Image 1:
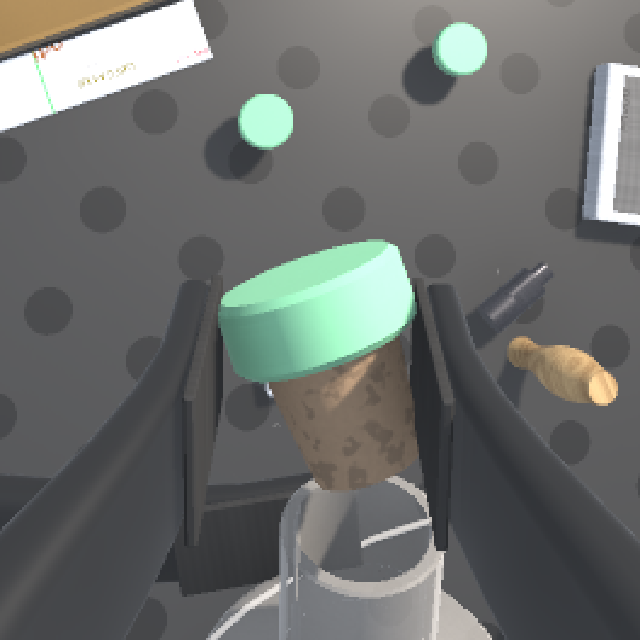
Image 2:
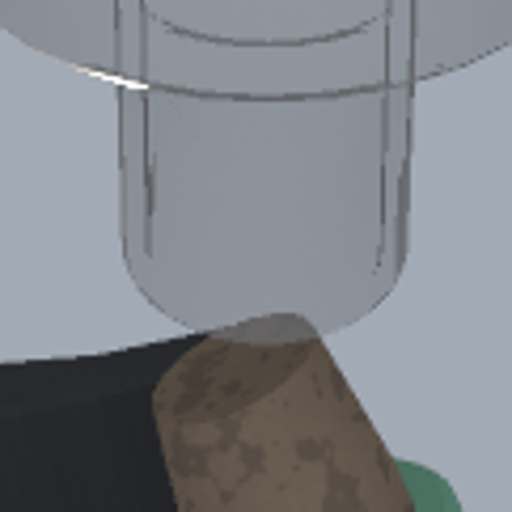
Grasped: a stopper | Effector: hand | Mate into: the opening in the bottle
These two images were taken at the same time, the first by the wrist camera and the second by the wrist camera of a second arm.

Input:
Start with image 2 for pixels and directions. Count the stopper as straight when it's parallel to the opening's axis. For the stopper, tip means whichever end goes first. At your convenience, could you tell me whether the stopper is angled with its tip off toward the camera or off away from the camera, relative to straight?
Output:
Away
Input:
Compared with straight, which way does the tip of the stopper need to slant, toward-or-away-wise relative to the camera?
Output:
Toward the camera
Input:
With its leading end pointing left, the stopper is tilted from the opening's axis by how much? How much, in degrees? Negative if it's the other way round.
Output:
22
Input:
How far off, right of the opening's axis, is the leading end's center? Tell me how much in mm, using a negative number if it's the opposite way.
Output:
-2.4
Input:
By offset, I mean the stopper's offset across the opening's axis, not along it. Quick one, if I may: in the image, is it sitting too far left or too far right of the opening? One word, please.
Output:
left
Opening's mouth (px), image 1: [362, 525]
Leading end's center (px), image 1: [368, 462]
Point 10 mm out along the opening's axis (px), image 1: [365, 466]
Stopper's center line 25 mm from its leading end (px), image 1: [305, 276]
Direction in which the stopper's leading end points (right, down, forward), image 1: [0.32, 0.95, -0.02]
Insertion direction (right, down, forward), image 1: [-0.02, 0.94, 0.34]
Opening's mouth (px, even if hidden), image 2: [264, 236]
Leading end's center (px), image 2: [233, 366]
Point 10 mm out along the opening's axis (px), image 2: [264, 338]
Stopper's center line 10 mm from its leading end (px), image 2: [281, 482]
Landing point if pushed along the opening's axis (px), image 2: [233, 237]
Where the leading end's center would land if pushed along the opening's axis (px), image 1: [364, 540]
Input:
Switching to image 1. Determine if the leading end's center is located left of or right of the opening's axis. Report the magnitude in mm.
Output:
Right, 0.4 mm
